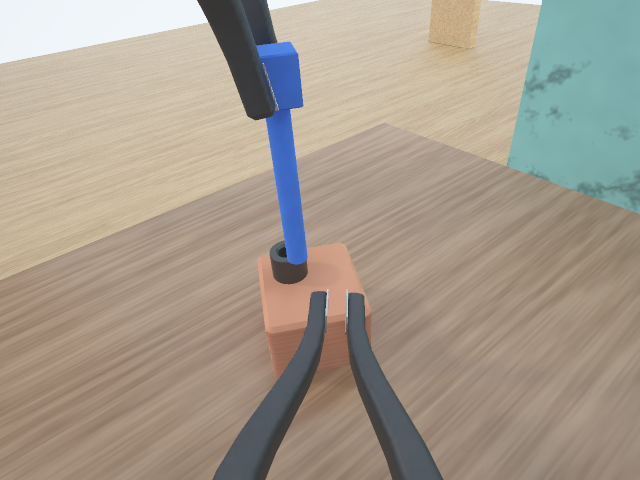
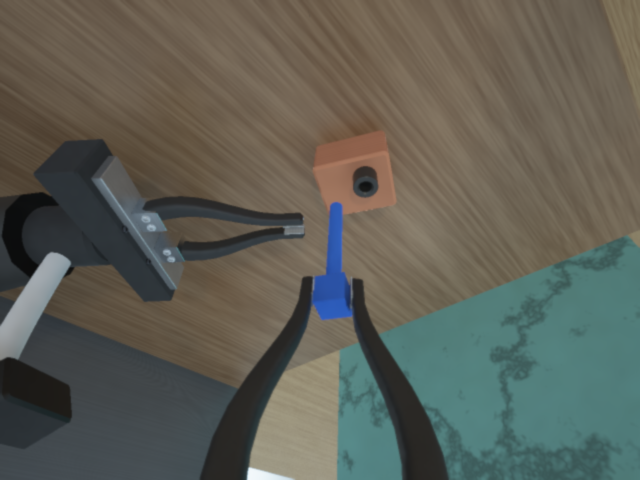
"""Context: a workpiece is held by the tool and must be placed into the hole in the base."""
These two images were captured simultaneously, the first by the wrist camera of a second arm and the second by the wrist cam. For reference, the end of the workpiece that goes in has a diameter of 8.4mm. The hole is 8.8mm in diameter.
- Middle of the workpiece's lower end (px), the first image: (297, 257)
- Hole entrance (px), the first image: (287, 250)
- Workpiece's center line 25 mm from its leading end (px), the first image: (290, 206)
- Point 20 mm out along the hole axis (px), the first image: (282, 214)
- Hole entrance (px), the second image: (365, 187)
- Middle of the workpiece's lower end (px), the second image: (336, 207)
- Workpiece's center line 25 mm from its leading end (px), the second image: (335, 232)
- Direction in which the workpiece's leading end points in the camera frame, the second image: [0.06, -0.68, 0.73]
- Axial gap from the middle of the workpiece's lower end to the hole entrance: 11.2 mm
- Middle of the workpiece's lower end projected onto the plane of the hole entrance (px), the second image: (336, 197)
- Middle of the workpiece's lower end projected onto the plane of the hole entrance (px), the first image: (300, 278)

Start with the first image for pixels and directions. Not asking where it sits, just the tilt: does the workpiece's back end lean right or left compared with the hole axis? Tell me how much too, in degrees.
1° left

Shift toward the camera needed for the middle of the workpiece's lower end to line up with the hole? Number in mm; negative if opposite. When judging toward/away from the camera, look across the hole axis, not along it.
-20.5

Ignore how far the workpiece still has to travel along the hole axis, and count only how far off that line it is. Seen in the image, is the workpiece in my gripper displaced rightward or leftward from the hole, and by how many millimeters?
Rightward, 4.0 mm

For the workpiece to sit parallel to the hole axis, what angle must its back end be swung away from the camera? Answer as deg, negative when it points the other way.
0
